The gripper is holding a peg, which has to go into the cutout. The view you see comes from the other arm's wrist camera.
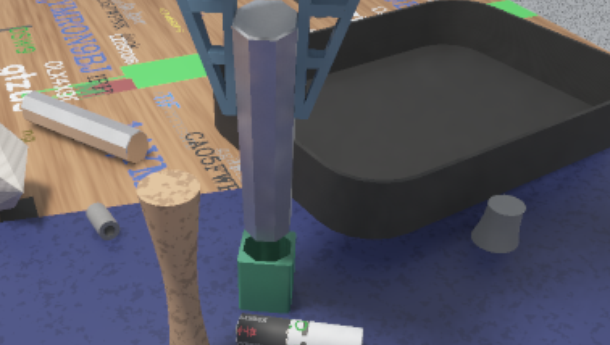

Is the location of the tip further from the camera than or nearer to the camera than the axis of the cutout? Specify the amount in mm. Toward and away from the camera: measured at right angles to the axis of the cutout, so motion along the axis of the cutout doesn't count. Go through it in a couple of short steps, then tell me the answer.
Tip at x=267, y=224, cutout at x=267, y=246
Gap along the axis ≈ 10.7 mm
Pushed straight in, it lands at x=267, y=245
Its miss has a component of 0.8 px further from the camera
Scale that way ≈ 1.5 px/mm
Offset = 0.8 / 1.5 = 0.5 mm
=> Further, 0.5 mm

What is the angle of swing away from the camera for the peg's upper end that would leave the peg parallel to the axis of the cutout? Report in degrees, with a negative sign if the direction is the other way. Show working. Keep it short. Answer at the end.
If it were straight, the peg would be seen about 53° from end-on
It's seen about 40° from end-on
Its upper end leans 53 - 40 = 13° nearer to the camera, so its tip points further from the camera
=> +13
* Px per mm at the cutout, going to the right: 2.4
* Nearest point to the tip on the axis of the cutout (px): x=267, y=225
